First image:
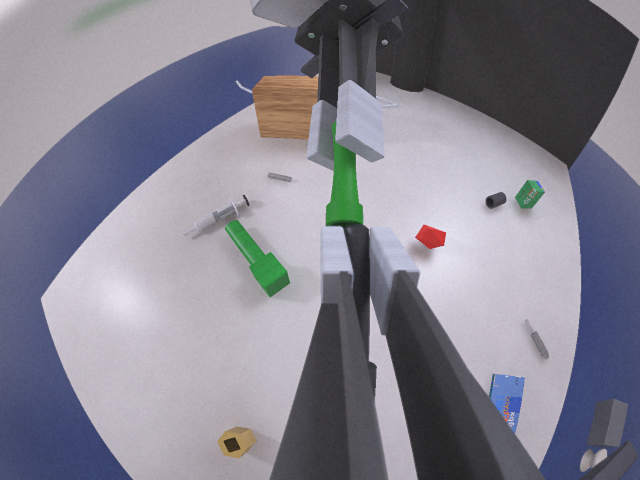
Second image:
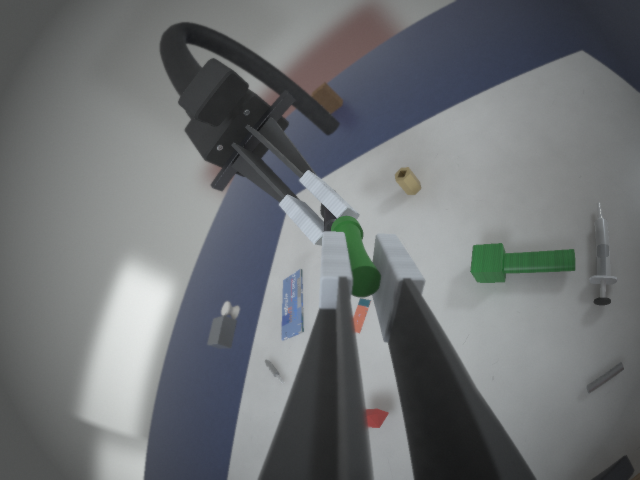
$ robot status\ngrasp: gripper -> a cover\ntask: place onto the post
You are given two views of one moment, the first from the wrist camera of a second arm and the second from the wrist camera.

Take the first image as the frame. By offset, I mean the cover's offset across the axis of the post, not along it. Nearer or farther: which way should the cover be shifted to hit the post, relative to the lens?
Nearer
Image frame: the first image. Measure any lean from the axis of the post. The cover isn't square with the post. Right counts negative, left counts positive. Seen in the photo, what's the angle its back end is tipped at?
-2°
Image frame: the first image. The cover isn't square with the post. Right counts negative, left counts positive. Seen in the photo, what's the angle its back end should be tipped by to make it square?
2°
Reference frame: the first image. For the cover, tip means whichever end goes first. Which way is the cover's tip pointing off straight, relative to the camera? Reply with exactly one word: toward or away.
toward
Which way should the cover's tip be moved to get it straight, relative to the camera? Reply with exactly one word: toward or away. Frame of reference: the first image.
away
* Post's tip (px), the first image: (355, 226)
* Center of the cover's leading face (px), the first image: (344, 226)
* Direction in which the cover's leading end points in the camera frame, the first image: [-0.04, 0.97, -0.25]
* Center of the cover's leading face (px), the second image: (345, 229)
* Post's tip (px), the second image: (333, 229)
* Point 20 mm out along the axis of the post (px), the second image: (334, 239)
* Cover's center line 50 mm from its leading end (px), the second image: (361, 275)
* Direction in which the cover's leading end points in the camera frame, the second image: [-0.03, -0.38, 0.93]
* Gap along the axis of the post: 1 mm
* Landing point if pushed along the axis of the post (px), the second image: (345, 229)
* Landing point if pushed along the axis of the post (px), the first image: (344, 228)
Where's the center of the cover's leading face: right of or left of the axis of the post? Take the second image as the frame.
Right
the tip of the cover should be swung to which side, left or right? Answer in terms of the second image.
right
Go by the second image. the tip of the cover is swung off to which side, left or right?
left
